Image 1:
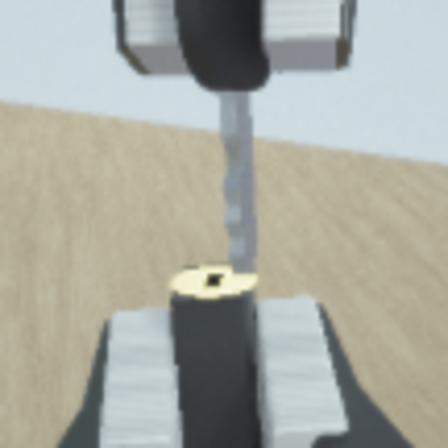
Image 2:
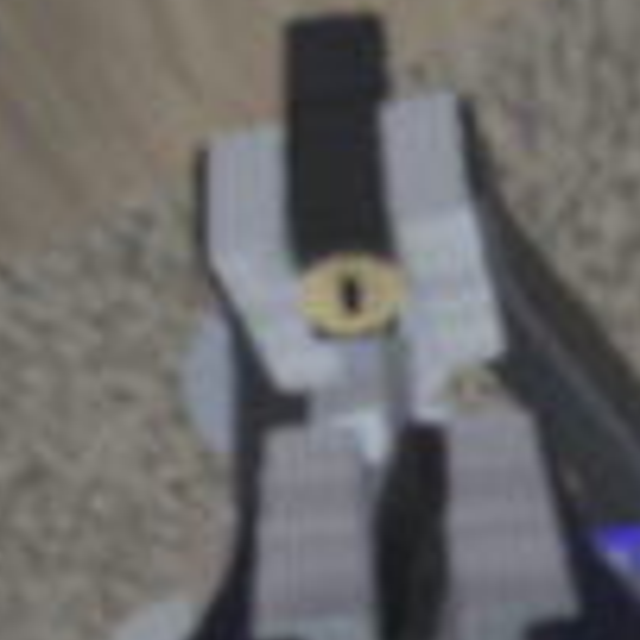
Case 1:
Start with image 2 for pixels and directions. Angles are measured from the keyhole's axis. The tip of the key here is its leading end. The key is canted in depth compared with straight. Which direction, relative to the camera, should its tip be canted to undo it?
Toward the camera
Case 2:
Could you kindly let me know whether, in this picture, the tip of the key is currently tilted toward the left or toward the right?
The tip is tilted toward the right.
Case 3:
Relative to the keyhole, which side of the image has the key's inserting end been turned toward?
Right
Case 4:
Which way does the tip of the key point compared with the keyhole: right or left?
Right
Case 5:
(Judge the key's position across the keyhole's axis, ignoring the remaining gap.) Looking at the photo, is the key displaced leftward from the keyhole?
No
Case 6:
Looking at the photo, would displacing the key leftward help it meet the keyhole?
Yes
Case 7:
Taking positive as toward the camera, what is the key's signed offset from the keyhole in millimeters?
-5.2 mm
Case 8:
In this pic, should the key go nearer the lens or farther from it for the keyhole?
Nearer
